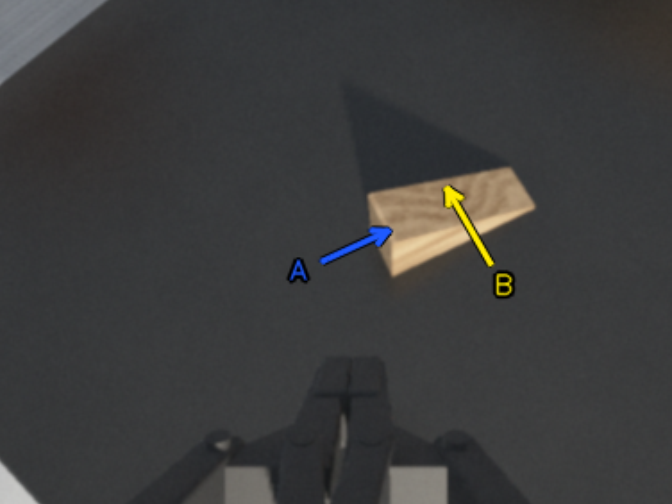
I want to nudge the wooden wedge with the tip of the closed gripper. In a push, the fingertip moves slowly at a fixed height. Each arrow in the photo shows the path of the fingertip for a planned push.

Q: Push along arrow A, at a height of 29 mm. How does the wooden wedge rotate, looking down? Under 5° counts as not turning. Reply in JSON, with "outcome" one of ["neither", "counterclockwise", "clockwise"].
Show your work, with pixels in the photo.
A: The push goes from [322, 261] to [388, 231].
In the photo, it goes mostly right.
The center of mass is at [435, 218]. Projected to the push's height, it's at [436, 208].
The push's line passes through the center of mass.
Pushing right, through the center of mass, slides it with almost no turn.
Answer: {"outcome": "neither"}
